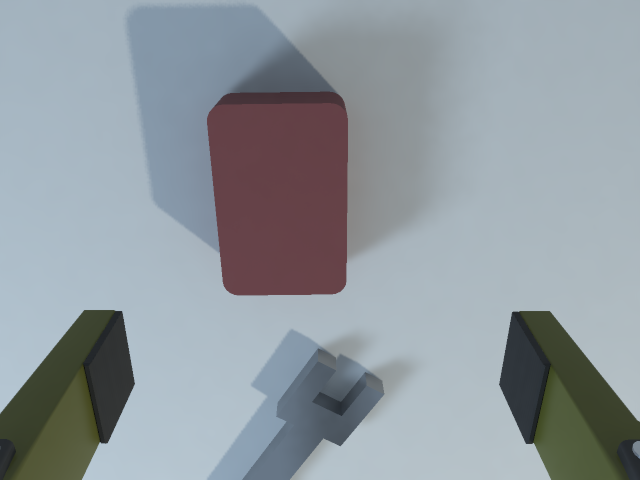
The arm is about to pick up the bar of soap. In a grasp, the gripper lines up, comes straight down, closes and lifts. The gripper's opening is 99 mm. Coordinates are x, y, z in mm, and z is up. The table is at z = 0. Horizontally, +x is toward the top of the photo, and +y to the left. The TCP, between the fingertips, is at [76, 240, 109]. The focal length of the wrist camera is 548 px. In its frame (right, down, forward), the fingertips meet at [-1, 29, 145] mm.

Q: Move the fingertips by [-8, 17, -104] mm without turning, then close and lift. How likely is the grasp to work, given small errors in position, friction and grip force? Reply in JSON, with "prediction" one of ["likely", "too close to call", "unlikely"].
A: {"prediction": "likely"}
